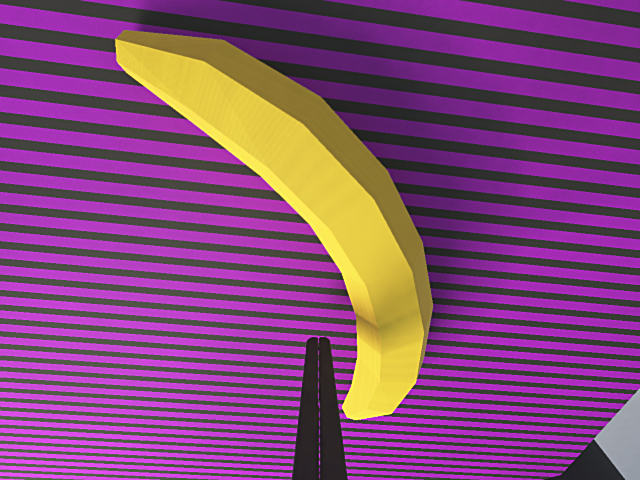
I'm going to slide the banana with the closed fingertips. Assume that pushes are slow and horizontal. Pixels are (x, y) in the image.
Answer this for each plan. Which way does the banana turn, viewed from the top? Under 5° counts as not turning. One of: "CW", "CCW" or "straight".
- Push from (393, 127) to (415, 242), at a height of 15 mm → straight
